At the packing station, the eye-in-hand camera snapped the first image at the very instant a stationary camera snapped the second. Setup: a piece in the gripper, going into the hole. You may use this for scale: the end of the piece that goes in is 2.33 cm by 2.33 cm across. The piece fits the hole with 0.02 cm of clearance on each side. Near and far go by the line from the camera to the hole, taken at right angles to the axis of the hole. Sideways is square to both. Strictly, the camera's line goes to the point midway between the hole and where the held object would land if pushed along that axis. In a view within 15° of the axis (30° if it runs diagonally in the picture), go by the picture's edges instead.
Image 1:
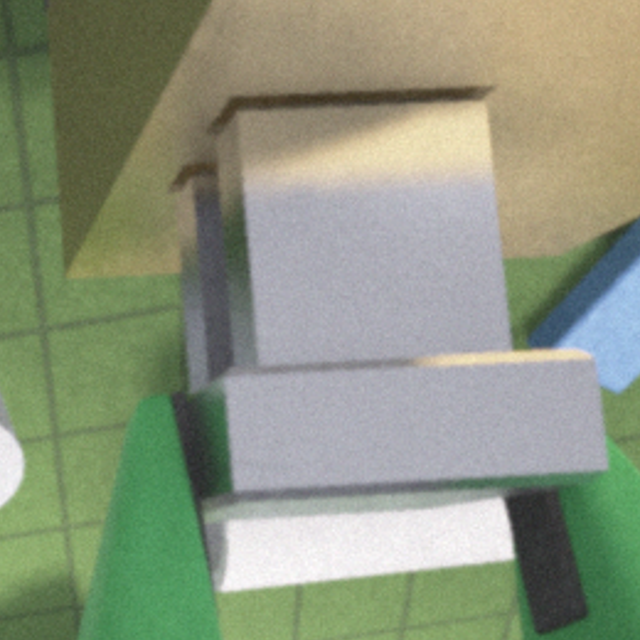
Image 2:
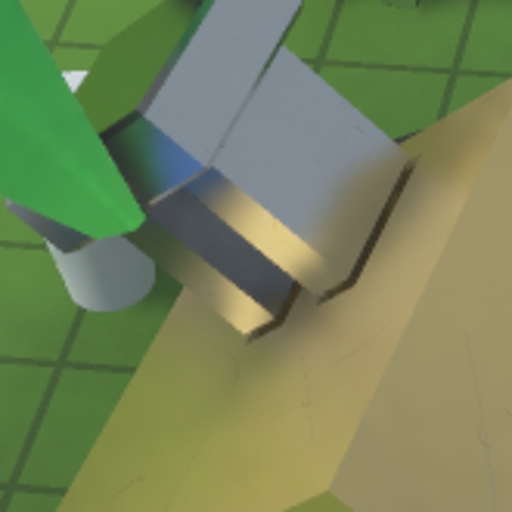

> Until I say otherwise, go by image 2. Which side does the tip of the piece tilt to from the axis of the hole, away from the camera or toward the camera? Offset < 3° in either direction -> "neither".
neither
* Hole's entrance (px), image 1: (314,144)
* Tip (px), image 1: (314,147)
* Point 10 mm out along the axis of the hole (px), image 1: (322,239)
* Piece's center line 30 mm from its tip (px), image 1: (341,435)
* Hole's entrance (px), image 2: (333,249)
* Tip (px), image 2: (331,248)
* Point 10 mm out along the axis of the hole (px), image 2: (278,203)
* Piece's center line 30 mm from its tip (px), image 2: (163,107)
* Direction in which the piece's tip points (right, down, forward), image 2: [0.67, 0.63, 0.39]
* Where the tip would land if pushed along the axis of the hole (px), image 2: (332,249)
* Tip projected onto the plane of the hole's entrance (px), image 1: (314,145)
